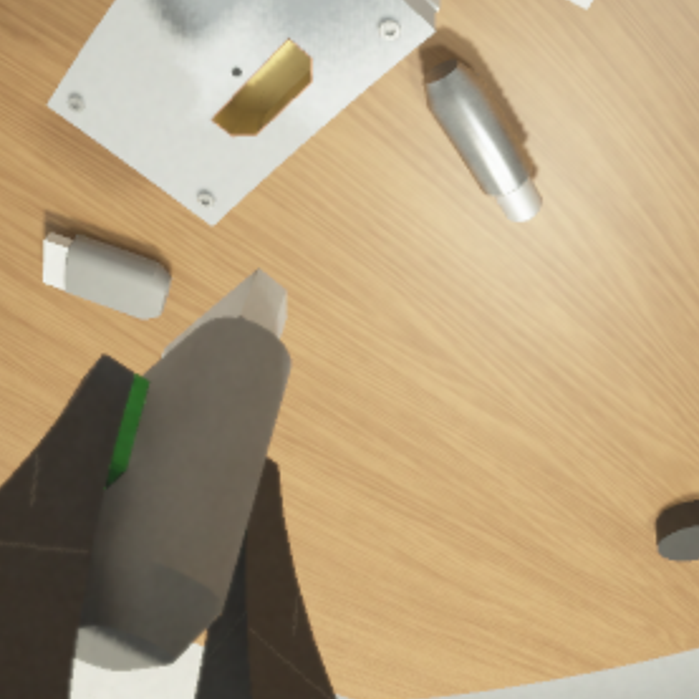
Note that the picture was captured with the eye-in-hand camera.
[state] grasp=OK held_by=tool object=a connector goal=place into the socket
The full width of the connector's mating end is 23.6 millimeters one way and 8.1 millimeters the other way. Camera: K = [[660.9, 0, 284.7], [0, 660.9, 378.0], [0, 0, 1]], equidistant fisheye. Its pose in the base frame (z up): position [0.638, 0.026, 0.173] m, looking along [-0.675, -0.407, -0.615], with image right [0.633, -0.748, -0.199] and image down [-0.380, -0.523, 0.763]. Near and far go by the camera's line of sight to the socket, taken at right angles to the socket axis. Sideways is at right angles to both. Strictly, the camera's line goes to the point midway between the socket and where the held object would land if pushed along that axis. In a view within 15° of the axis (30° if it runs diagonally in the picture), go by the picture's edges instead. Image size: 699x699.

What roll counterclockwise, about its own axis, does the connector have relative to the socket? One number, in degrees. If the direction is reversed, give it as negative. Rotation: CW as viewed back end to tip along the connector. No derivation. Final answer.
0
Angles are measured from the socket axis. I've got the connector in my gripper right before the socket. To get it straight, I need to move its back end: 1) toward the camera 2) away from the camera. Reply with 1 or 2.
2
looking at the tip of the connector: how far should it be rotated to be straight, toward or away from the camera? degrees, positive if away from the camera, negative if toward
-3°
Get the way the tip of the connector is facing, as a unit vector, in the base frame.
[-0.05, -0.05, -1.00]
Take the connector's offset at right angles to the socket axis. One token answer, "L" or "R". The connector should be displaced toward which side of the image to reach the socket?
L
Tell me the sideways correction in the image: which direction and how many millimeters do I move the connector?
Left, 9.4 mm
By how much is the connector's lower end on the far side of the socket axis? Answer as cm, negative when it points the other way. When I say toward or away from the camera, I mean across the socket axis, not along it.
0.94
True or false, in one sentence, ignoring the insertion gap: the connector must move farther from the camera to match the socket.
False, it must not move farther from the camera.
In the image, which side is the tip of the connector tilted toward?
Right
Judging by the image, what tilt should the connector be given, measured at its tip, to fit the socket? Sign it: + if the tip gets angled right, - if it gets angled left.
-2°
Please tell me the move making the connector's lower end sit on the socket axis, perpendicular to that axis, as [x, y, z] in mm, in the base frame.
[5.7, 12.0, 0.0]
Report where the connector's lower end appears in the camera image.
[230, 325]
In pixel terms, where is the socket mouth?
[265, 95]
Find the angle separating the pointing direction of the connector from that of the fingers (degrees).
14
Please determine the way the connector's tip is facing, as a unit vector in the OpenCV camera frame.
[0.21, -0.72, 0.67]
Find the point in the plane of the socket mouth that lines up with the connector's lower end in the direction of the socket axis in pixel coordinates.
[294, 151]
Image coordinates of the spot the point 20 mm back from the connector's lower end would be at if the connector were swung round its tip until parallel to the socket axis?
[191, 438]
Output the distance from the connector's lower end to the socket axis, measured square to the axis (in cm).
1.33
